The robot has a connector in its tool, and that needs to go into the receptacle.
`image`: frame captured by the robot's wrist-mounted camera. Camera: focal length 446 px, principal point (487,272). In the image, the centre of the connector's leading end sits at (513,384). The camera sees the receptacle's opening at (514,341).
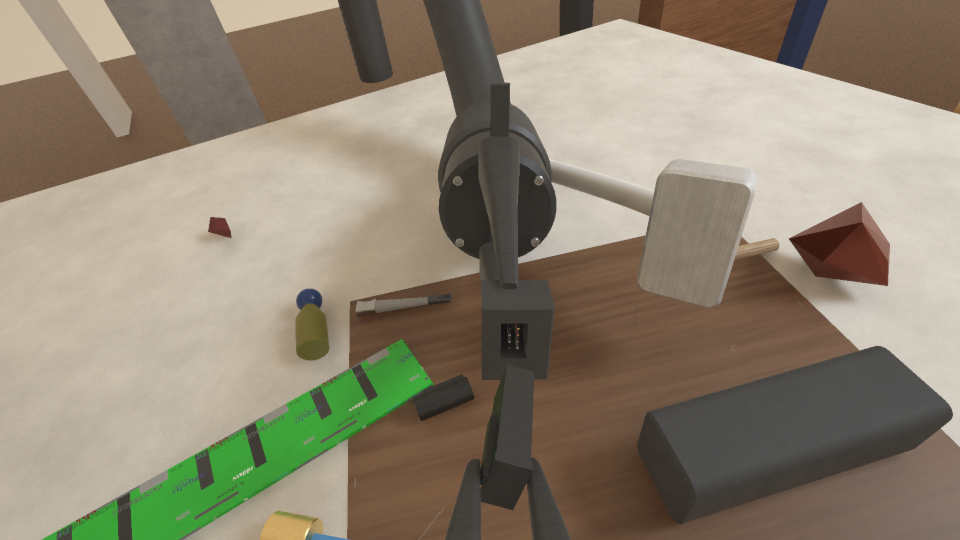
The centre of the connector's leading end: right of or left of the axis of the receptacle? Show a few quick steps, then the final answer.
Tip at (513,384), receptacle at (514,341)
Gap along the axis ≈ 19.1 mm
Pushed straight in, it lands at (509,339)
Its miss has a component of 4.2 px left
Scale that way ≈ 3.28 px/mm
Offset = 4.2 / 3.28 = 1.3 mm
So: left

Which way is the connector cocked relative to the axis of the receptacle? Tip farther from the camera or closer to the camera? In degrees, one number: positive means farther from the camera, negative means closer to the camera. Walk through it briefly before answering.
If it were straight, the connector would be seen about 44° from end-on
It's seen about 44° from end-on
Its tail end leans 44 - 44 = 0°
So: 0

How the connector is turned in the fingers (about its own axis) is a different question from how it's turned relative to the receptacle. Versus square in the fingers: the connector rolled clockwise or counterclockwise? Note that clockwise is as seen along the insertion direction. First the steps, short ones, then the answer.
Across its tip, its midline runs from (500,381) to (527,388)
Square in the fingers, that would run from (499,383) to (527,385)
So it's rolled about 16° clockwise
So: clockwise

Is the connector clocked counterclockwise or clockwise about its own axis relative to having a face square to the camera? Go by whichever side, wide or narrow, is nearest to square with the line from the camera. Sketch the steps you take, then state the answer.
Across its tip, its midline runs from (500,381) to (527,388)
Square to the camera, that would run from (499,383) to (527,386)
So it's rolled about 12° clockwise
So: clockwise

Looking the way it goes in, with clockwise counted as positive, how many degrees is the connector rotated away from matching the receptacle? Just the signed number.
+14

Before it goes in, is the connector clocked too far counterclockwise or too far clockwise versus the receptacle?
clockwise

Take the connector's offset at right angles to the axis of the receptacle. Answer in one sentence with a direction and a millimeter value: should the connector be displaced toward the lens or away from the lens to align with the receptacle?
It should be displaced 0.8 mm away from the lens.

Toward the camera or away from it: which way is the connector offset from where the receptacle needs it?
Toward

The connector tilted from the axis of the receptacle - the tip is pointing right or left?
right
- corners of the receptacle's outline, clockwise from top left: (501,323), (528,323), (526,358), (500,358)
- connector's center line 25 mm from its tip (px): (506,465)
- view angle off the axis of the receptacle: 39°
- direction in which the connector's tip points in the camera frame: [0.12, -0.49, 0.86]
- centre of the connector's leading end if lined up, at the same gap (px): (518,386)
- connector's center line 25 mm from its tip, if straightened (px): (521,466)
